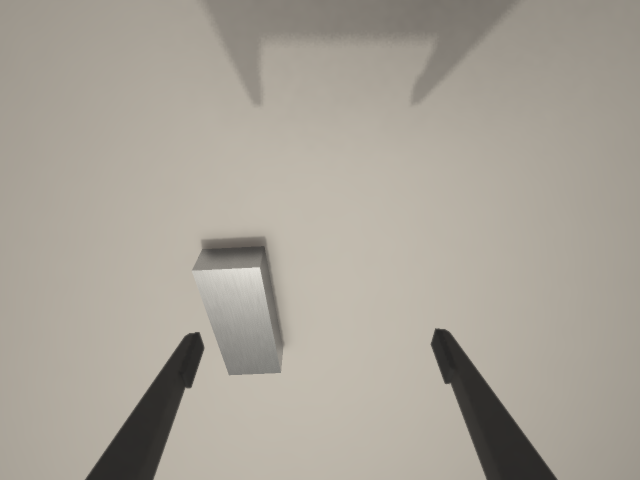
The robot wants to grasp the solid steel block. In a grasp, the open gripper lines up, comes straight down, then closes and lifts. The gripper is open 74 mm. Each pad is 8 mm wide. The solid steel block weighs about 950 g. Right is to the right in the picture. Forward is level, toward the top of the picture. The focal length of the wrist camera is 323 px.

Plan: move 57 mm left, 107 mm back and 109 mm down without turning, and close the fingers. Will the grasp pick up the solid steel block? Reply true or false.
true

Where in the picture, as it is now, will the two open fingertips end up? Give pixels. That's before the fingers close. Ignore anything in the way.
(197, 315) and (291, 314)

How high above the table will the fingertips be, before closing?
10 mm
